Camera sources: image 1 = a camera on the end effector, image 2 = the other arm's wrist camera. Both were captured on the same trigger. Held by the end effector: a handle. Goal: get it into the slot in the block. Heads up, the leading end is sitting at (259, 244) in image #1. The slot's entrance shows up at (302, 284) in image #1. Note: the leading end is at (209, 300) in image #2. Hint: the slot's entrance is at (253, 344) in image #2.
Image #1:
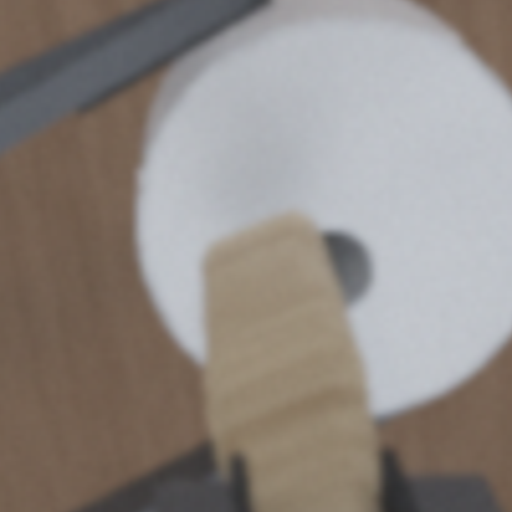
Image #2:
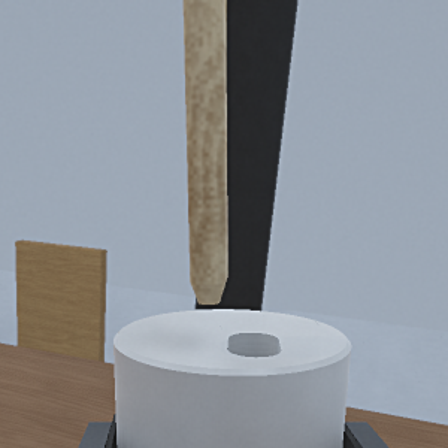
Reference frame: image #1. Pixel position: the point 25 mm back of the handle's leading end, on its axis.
(268, 295)
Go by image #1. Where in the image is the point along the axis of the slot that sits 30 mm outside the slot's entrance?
(319, 358)
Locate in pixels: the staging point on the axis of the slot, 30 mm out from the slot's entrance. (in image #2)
(260, 179)
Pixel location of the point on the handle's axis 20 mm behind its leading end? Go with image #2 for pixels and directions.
(208, 187)
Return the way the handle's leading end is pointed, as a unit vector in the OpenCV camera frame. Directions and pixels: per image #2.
[0.03, 0.96, 0.28]
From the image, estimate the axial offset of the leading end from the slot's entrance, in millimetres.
8.7
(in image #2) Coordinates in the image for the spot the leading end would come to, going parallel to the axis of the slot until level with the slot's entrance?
(209, 345)
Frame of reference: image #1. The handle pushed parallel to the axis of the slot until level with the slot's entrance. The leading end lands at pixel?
(256, 227)
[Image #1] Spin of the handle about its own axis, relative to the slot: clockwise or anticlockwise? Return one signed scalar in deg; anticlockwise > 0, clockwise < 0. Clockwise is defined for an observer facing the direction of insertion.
-1
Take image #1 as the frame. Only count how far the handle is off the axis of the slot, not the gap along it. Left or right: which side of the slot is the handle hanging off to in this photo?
left
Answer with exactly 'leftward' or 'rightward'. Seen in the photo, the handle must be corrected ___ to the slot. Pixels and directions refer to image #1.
rightward
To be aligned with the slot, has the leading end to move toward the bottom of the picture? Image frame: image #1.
Yes
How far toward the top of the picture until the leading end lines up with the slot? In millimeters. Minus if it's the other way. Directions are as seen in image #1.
-6.7
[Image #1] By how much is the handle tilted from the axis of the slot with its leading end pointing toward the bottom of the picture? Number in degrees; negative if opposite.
2
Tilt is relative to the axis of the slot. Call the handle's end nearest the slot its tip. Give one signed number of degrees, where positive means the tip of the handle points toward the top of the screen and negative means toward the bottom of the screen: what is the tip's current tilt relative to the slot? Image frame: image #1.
-2
